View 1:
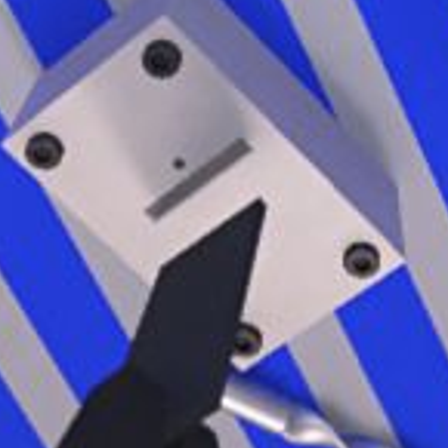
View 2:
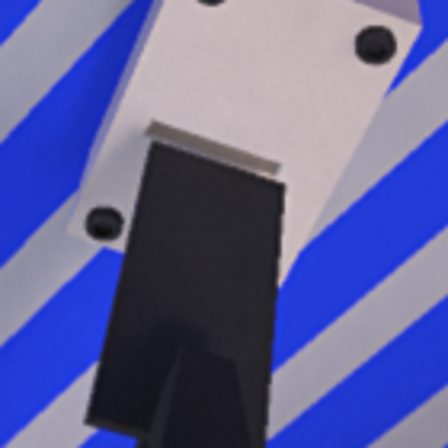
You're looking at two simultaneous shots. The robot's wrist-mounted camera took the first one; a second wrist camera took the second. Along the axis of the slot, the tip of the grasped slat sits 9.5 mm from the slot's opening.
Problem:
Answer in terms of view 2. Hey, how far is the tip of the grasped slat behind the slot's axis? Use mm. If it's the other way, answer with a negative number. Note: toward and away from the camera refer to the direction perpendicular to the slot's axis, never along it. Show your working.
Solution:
View 2: tip at (217, 165), slot at (214, 150)
View 1: tip at (213, 235), slot at (197, 181)
Let g be the gap along the axis, d the offset away from view 2's camera, and s the offset to the right in view 2
s ≈ 0.9 mm
In view 2 it looks 2.2 mm out along the axis: 0.64 g + 0.76 d = 2.2
In view 1 it looks 7.9 mm out along the axis: 0.58 g - 0.33 d + 0.74 s = 7.9
Solving: g = 9.5 mm, d = -5.1 mm
Answer: -5.1
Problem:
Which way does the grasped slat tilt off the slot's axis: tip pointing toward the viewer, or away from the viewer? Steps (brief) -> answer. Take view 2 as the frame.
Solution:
If it were straight, the grasped slat would be seen about 41° from end-on
It's seen about 47° from end-on
Its back end leans 47 - 41 = 6° away from the viewer, so its tip points toward the viewer
Answer: Toward
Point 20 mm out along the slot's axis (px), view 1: (181, 259)
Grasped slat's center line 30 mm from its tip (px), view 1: (172, 366)
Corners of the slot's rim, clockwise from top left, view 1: (143, 211), (241, 139), (252, 150), (155, 222)
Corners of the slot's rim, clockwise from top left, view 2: (152, 121), (281, 166), (275, 178), (146, 134)
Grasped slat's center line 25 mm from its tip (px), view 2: (196, 306)
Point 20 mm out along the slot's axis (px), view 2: (200, 240)
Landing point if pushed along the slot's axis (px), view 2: (223, 126)
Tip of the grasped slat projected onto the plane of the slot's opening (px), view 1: (219, 200)
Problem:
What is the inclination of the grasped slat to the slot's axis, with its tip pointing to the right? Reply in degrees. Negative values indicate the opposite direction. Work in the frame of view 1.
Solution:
5
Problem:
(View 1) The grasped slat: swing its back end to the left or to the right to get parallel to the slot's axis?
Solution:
Right
